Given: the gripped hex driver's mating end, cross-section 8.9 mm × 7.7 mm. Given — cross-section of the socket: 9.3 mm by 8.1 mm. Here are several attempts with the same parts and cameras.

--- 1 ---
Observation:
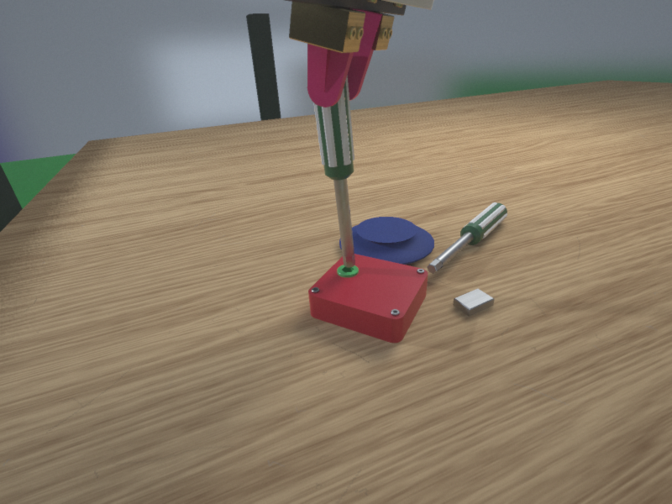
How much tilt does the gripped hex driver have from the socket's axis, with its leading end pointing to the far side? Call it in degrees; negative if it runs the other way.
1.7
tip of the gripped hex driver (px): (349, 265)
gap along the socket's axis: 2.0 mm

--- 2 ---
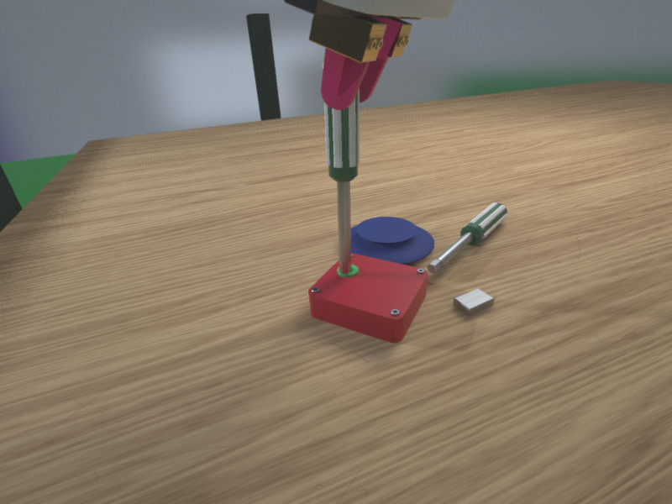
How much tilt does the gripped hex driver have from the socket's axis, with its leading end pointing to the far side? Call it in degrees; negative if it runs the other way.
-2.1
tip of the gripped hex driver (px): (345, 271)
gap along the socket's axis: 0.3 mm

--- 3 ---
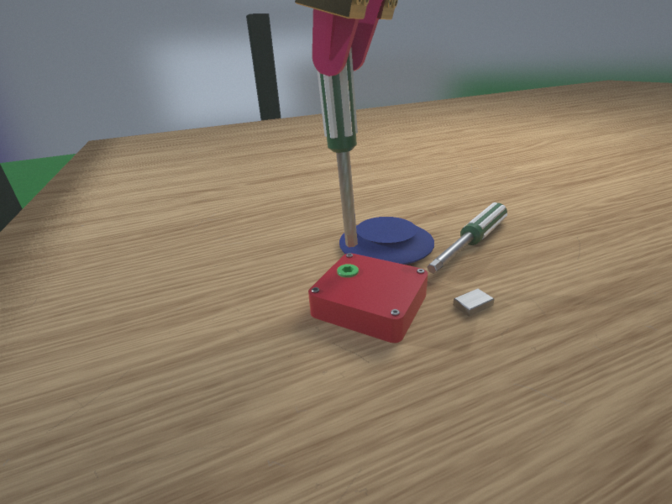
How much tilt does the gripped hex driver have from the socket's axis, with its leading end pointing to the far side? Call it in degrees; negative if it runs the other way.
-1.3
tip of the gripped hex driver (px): (351, 245)
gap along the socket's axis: 17.3 mm

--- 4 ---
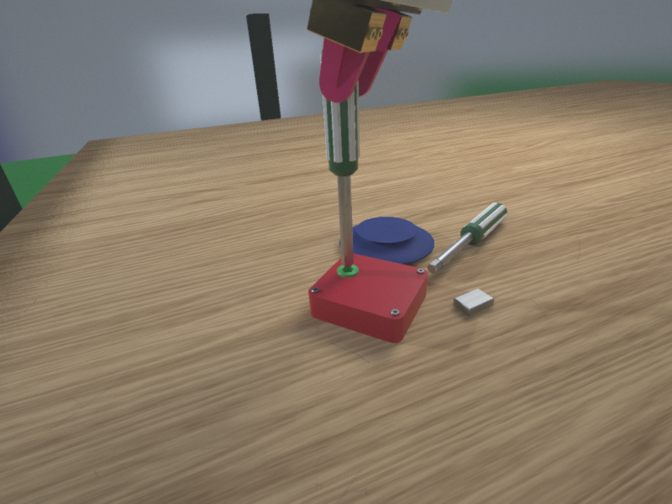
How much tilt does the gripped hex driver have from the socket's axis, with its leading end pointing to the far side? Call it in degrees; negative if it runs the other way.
0.0
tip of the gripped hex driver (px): (347, 264)
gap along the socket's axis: 4.1 mm

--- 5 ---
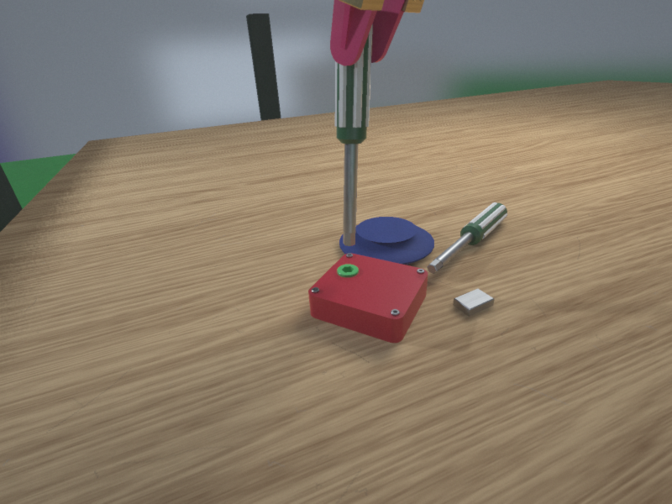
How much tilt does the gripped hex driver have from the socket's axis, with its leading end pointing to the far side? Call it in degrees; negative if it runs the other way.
-6.6
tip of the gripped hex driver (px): (349, 244)
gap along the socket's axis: 22.6 mm

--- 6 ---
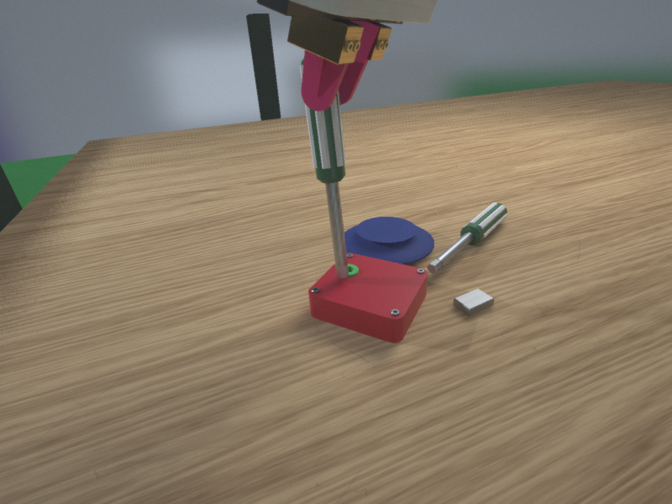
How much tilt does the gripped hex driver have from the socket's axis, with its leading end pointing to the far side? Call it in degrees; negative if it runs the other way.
-6.9
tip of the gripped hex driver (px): (342, 276)
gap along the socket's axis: 0.7 mm
